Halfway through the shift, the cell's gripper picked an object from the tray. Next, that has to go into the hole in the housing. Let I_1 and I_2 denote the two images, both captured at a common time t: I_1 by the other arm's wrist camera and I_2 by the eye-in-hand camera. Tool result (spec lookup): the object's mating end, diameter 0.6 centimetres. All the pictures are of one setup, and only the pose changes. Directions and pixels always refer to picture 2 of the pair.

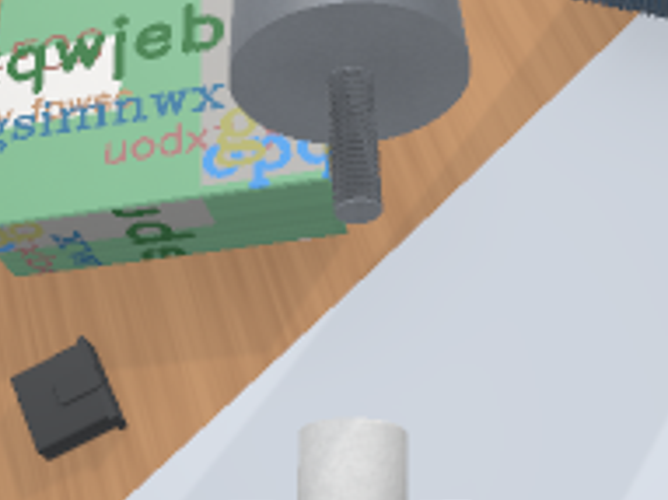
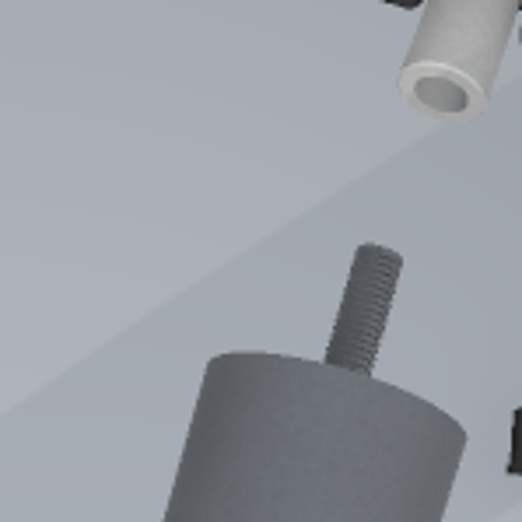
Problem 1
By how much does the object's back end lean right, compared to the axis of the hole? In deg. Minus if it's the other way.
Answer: 4
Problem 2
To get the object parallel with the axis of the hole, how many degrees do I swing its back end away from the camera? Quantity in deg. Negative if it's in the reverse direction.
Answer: -6
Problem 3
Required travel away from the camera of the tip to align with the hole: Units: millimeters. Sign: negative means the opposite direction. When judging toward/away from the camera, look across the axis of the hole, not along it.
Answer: 1.2
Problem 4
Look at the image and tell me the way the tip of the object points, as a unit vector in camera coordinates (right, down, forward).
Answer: [0.29, -0.91, 0.28]

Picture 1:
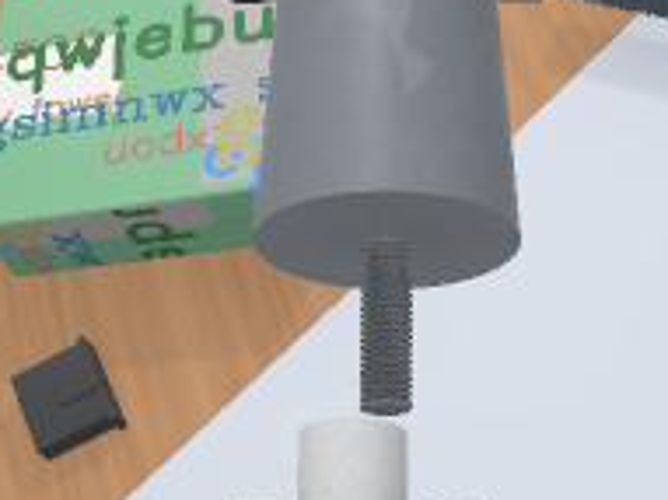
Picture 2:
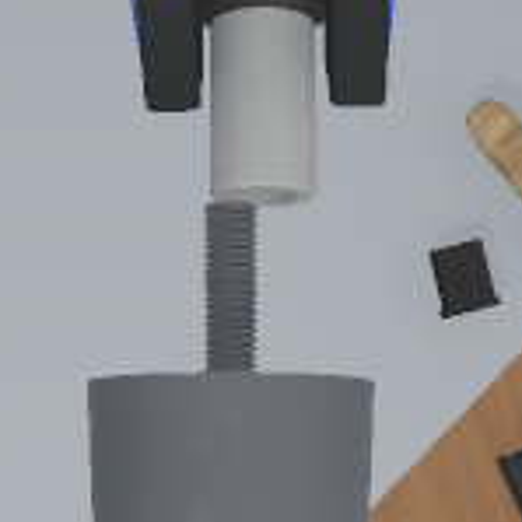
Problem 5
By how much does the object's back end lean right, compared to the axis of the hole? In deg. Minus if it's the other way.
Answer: 0
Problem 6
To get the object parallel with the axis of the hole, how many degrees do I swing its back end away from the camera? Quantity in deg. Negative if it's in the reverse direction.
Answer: 1
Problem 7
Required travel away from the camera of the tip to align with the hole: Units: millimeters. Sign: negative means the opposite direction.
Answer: 2.9
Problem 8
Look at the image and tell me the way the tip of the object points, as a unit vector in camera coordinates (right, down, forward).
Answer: [0.00, -1.00, 0.09]
